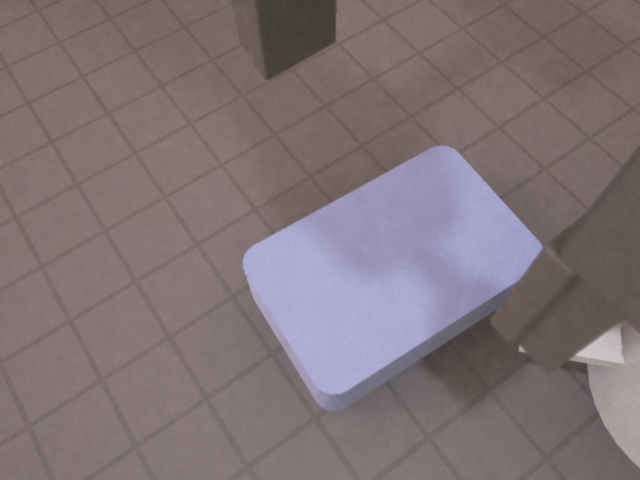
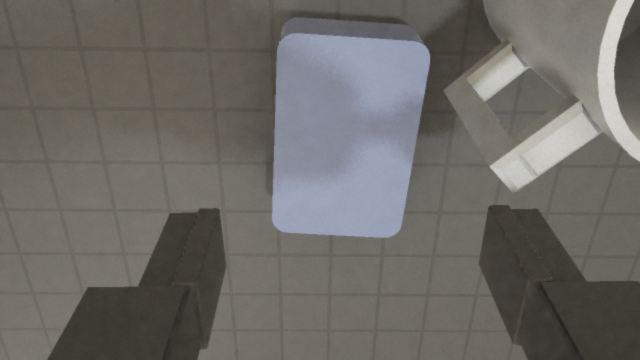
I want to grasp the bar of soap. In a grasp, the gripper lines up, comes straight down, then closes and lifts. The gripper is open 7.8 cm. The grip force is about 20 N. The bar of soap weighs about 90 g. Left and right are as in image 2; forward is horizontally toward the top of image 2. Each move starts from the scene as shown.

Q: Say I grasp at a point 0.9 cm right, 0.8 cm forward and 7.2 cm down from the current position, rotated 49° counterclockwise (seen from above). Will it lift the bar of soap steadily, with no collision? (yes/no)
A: no

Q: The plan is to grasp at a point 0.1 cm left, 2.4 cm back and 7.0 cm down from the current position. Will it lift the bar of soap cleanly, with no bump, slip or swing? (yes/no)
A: yes

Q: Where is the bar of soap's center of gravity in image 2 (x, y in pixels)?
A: (343, 132)

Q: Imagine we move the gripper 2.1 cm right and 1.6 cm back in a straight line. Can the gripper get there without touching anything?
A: Yes

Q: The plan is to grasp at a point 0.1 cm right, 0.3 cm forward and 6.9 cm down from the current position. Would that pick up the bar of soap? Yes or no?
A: Yes

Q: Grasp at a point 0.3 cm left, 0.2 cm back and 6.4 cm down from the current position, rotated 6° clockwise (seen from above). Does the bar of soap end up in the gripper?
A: Yes.

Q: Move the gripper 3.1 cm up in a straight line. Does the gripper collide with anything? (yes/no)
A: no

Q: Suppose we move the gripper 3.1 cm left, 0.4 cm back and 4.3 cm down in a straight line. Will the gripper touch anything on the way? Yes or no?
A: No
